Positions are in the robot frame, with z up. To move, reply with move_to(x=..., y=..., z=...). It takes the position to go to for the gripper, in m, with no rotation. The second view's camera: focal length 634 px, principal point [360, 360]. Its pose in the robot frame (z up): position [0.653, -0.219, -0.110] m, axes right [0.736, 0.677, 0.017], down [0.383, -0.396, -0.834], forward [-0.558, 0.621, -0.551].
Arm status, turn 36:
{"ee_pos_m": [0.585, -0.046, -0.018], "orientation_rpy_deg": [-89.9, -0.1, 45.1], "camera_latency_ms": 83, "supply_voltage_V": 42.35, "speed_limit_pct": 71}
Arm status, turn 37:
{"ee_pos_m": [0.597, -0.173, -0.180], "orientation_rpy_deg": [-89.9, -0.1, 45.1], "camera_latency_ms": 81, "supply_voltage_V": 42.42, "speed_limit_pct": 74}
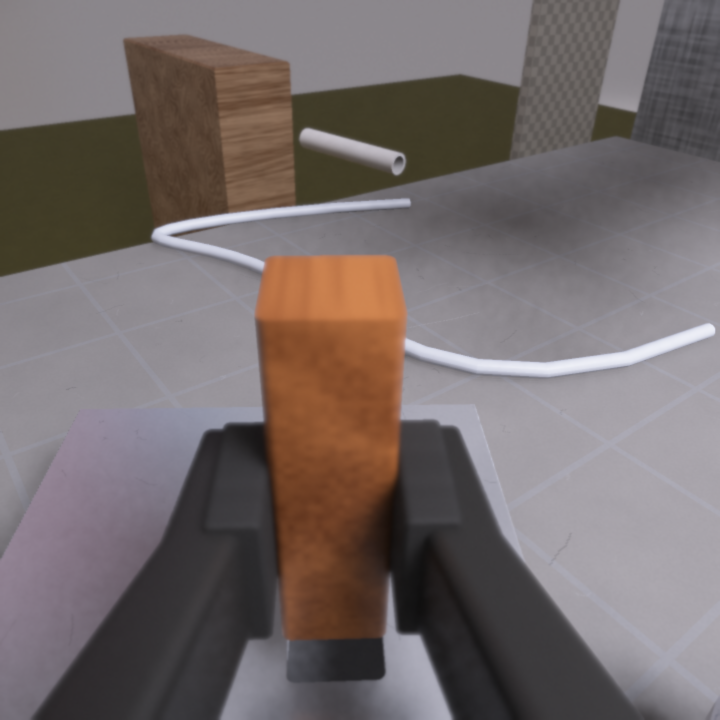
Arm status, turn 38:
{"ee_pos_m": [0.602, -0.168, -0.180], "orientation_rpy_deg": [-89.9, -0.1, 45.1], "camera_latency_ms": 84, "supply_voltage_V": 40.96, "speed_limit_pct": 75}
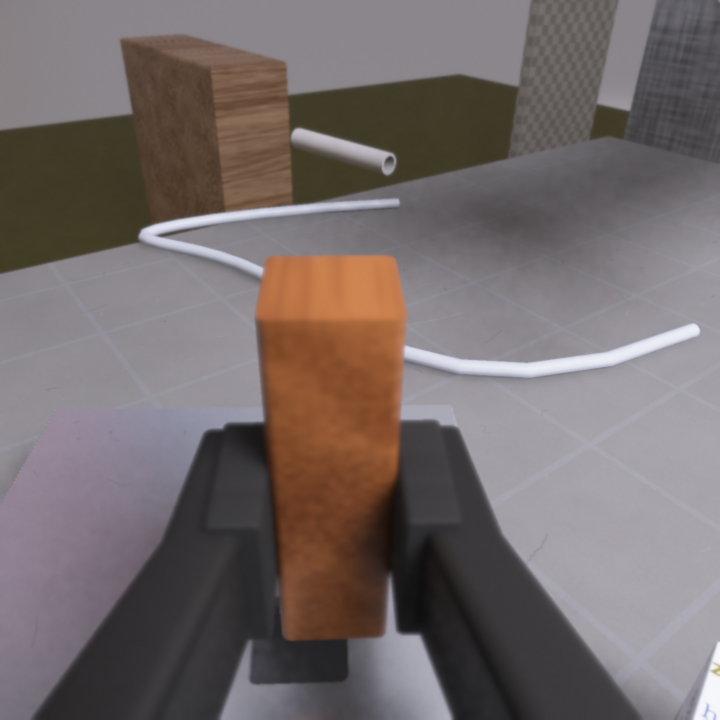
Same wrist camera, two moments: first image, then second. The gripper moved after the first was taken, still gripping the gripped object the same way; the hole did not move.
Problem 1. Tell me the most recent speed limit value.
75%
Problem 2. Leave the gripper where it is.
move_to(x=0.602, y=-0.168, z=-0.180)
